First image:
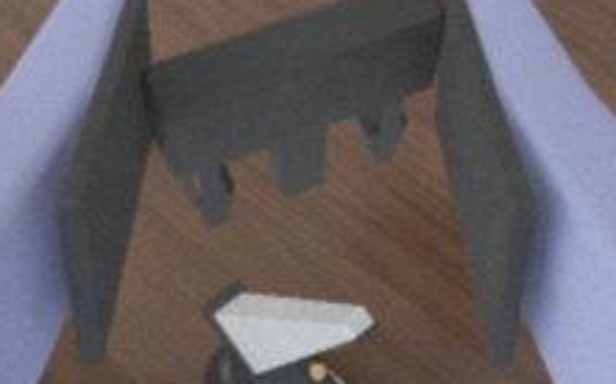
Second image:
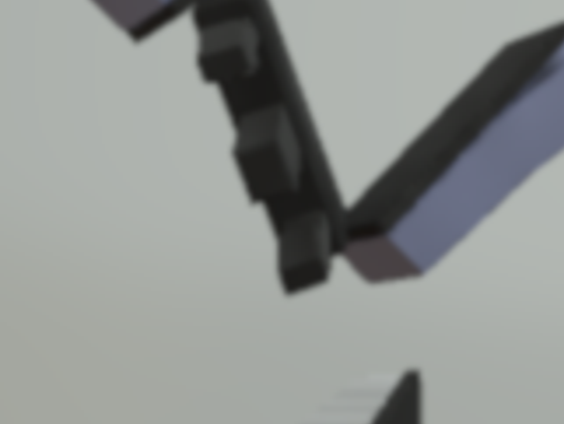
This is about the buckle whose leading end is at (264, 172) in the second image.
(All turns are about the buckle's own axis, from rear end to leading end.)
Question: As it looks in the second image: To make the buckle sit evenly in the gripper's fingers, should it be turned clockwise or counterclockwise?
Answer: counterclockwise
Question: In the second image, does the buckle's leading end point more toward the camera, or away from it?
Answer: toward
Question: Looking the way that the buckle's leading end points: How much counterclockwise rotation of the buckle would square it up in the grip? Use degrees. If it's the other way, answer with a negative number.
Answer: -22
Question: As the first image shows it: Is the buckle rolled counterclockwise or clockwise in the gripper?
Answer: counterclockwise
